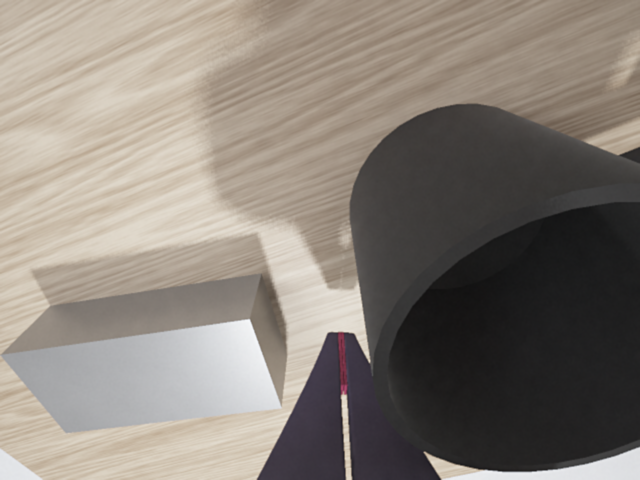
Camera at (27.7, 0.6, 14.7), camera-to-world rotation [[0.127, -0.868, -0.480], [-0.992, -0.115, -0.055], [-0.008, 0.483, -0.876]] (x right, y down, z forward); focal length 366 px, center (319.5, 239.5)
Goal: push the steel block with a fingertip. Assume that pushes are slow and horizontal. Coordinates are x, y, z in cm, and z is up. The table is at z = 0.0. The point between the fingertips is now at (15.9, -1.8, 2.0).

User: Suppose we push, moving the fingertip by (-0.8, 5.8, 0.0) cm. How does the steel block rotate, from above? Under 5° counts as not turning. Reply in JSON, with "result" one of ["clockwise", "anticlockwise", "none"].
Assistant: {"result": "anticlockwise"}
